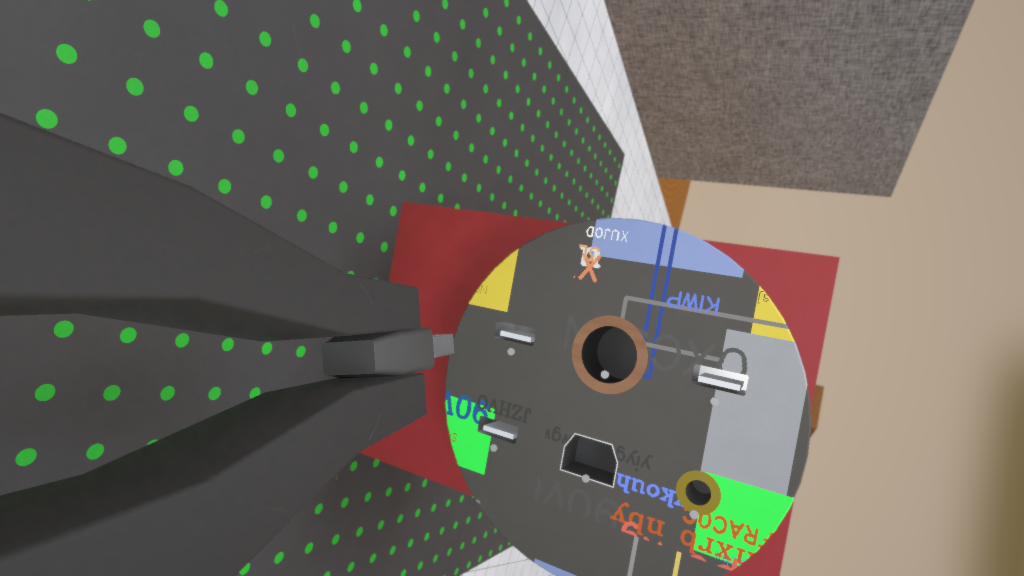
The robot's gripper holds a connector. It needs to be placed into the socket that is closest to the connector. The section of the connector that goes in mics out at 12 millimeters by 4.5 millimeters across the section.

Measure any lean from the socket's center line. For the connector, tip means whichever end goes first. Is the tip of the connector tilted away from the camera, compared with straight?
Yes

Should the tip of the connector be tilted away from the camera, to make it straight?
No

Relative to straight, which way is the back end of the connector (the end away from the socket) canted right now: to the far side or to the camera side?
Camera side

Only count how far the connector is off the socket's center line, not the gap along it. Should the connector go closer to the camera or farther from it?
Closer

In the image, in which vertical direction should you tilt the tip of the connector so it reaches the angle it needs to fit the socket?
Down

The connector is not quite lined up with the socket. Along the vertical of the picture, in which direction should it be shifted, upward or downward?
Upward

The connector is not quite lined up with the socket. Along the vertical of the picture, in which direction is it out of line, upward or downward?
Downward

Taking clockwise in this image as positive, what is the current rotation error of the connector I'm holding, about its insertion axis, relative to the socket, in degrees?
-15°

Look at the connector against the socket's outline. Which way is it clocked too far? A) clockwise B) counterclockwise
B

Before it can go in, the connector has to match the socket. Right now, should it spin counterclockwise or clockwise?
clockwise
